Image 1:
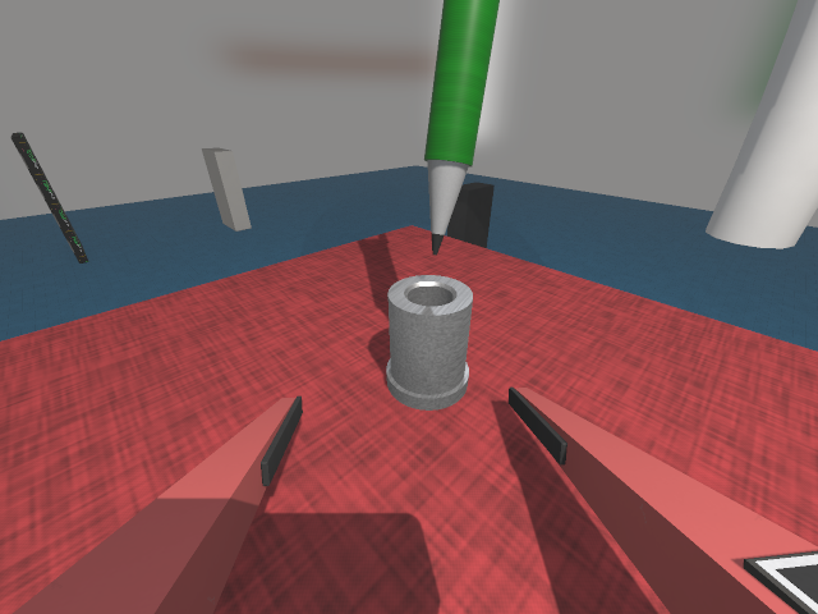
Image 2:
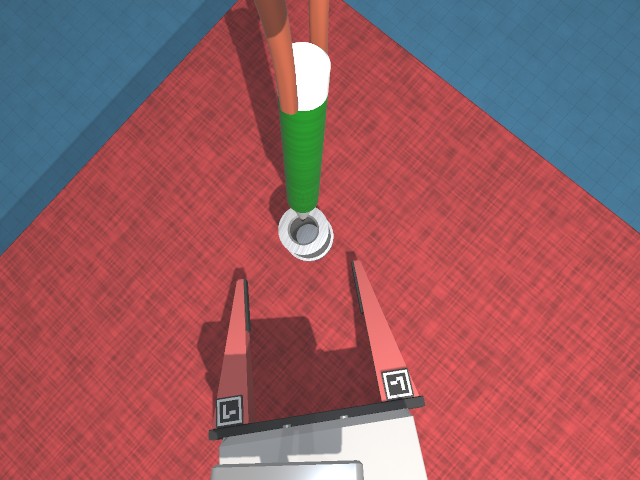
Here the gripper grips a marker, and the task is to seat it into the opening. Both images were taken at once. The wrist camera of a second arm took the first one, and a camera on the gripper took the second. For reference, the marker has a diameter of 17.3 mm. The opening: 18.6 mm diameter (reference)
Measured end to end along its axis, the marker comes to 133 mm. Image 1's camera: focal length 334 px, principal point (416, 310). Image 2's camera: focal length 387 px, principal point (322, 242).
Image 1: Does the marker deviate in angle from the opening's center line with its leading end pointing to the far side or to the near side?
near side

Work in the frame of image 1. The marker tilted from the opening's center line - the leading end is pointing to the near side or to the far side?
near side

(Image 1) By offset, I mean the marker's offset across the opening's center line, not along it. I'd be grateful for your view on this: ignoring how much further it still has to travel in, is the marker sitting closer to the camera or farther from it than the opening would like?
farther

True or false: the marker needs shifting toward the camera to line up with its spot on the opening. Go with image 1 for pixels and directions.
True

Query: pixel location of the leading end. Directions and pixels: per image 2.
(302, 220)

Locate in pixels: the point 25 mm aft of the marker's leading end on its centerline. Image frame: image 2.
(302, 204)

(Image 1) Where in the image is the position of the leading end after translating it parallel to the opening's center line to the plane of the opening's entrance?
(433, 288)

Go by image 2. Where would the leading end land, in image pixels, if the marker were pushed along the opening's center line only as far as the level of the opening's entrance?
(305, 223)

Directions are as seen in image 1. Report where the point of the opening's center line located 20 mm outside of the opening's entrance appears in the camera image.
(432, 245)

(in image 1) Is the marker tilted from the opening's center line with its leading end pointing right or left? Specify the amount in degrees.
6 degrees left

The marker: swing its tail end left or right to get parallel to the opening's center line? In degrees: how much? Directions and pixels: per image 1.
6 degrees left

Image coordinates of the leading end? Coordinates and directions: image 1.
(434, 255)

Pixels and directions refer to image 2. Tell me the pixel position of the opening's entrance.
(303, 229)

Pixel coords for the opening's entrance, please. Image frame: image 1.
(430, 293)

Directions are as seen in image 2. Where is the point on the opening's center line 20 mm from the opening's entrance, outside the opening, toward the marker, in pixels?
(300, 225)

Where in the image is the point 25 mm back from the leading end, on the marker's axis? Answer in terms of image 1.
(444, 186)
